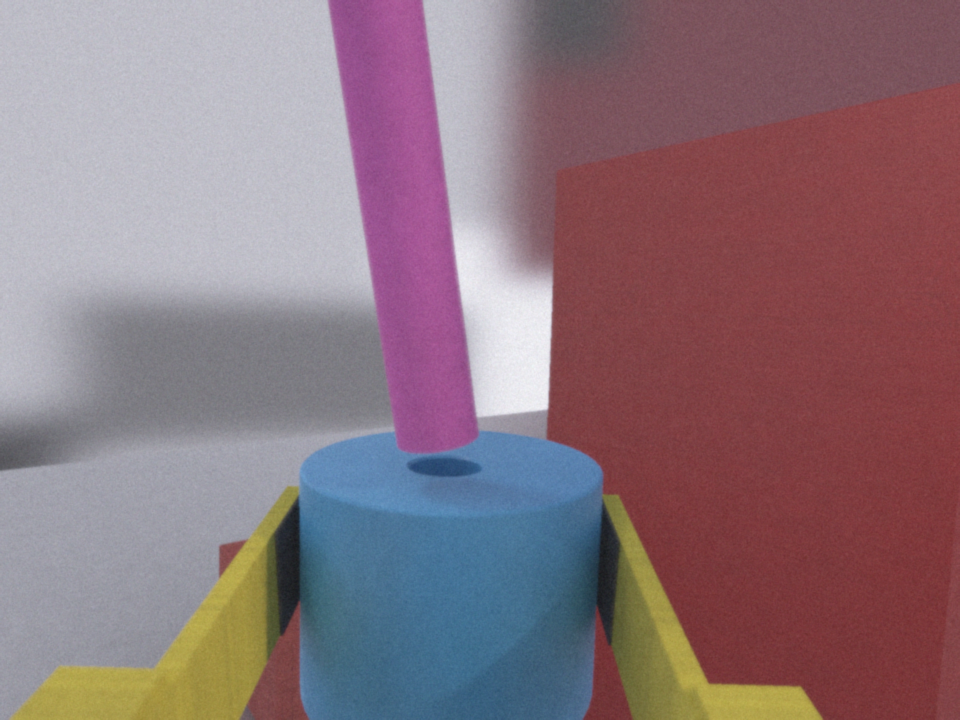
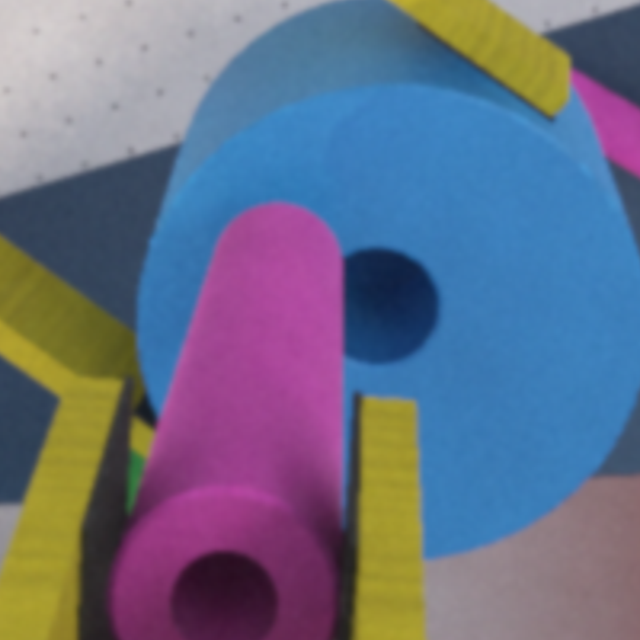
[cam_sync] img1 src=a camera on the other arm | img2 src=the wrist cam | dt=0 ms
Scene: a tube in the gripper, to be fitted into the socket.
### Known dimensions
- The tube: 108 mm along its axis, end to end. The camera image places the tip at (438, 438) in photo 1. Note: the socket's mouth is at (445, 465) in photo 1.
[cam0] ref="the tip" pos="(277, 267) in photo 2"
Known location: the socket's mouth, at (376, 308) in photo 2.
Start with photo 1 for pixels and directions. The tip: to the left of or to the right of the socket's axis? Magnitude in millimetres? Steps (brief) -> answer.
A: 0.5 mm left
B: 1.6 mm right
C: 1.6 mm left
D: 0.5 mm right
Tip at (438, 438), socket at (445, 465)
Gap along the axis ≈ 9.4 mm
Pushed straight in, it lands at (437, 487)
Its miss has a component of 8.0 px left
Scale that way ≈ 4.95 px/mm
Offset = 8.0 / 4.95 = 1.6 mm
Answer: C
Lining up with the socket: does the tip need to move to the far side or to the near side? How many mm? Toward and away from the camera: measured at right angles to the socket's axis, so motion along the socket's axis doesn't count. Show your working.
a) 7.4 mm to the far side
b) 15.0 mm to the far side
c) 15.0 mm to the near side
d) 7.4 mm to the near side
Photo 1: tip at (438, 438), socket at (445, 465)
Photo 2: tip at (277, 267), socket at (376, 308)
Let g be the gap along the axis, d the offset away from photo 1's camera, and s the offset to the right in photo 1
s ≈ -1.6 mm
In photo 1 it looks 4.9 mm out along the axis: 0.96 g + 0.27 d = 4.9
In photo 2 it looks -11.9 mm across the axis (right is positive): 0.85 d - 0.52 s = -11.9
Solving: g = 9.3 mm, d = -15.0 mm
Answer: b
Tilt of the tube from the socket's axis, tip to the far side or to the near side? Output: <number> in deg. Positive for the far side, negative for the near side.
4
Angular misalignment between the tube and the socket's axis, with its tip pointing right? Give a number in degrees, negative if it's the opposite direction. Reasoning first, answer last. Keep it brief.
Tip at (438, 438)
50 mm back along its center line: (399, 165)
If it were straight, that would be at (444, 166)
The difference has a component of 44.3 px left
At about 5.68 px/mm, that's 44.3 / 5.68 = 7.8 mm
Its back end leans asin(7.8 / 50) = 9° that way, so its tip points right
Answer: 9
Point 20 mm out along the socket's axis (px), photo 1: (447, 373)
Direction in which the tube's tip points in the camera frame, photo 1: [0.12, 0.97, 0.19]
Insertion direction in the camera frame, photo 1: [-0.03, 0.99, 0.11]
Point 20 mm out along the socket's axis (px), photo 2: (376, 376)
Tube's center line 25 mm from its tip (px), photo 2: (270, 314)
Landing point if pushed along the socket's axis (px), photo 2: (281, 239)
